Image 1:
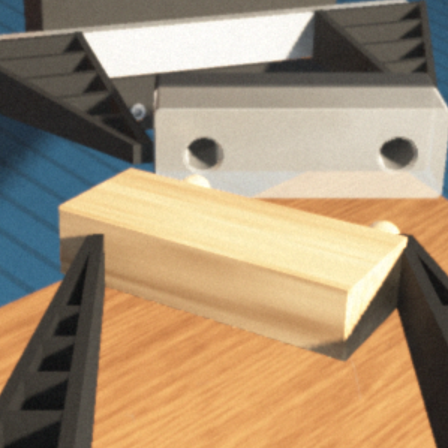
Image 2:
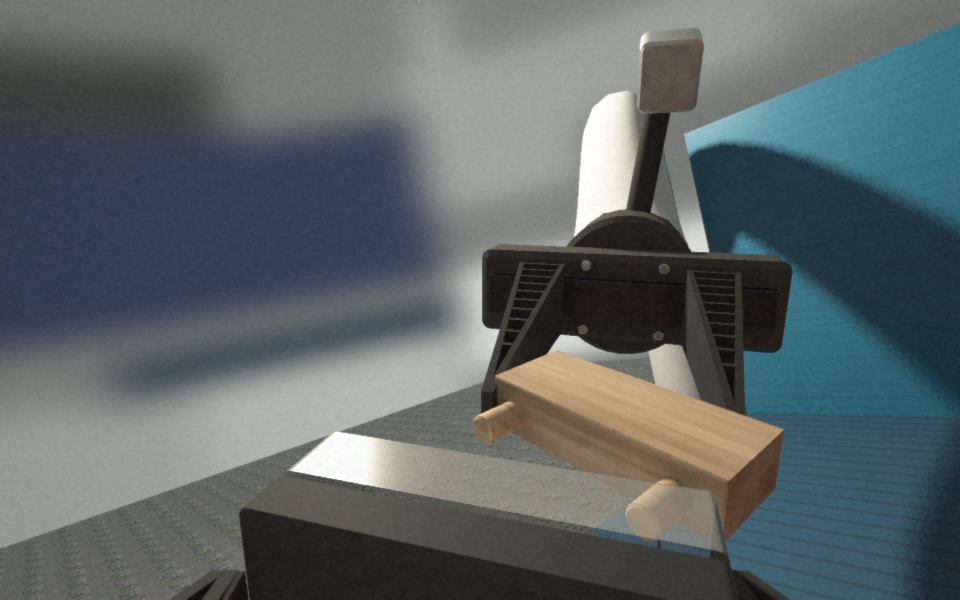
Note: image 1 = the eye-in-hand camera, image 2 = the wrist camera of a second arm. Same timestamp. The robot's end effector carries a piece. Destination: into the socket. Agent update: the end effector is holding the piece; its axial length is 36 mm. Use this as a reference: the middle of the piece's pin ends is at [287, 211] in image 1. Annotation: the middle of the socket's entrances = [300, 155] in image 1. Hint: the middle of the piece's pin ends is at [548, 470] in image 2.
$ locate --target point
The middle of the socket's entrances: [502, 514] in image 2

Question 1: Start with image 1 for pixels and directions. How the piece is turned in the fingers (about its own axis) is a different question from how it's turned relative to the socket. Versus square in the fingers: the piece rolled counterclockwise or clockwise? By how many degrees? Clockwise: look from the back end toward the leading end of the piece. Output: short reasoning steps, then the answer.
Across its leading end, its midline runs from [286, 226] to [288, 196]
Square in the fingers, that would run from [287, 227] to [288, 196]
So it's rolled about 1° clockwise
So: clockwise, 1°

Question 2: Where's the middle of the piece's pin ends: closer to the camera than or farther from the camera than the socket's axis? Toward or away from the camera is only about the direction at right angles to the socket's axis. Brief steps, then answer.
Image 1: leading end at [287, 211], socket at [300, 155]
Image 2: leading end at [548, 470], socket at [502, 514]
Let g be the gap along the axis, d the offset away from image 1's camera, and s the offset to the right in image 1
s ≈ -5.0 mm
In image 1 it looks 10.3 mm out along the axis: 0.42 g + 0.91 d + 0.02 s = 10.3
In image 2 it looks 11.3 mm out along the axis: 0.62 g - 0.78 d - 0.06 s = 11.3
Solving: g = 20.3 mm, d = 2.0 mm
So: farther

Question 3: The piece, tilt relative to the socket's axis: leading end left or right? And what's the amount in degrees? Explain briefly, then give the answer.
Leading end at [287, 211]
30 mm back along its center line: [211, 266]
If it were straight, that would be at [303, 288]
The difference has a component of 85.4 px left
At about 5.66 px/mm, that's 85.4 / 5.66 = 15.1 mm
Its back end leans asin(15.1 / 30) = 30° that way, so its leading end points right
So: right, 30°

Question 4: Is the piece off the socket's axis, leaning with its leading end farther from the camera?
yes
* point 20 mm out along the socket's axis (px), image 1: [310, 196]
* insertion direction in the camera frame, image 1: [0.00, -0.45, 0.89]
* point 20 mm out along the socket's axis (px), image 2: [527, 453]
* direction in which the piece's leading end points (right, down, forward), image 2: [-0.76, 0.21, -0.62]
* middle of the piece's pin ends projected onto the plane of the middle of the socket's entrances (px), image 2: [528, 537]
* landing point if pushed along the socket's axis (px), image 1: [279, 169]
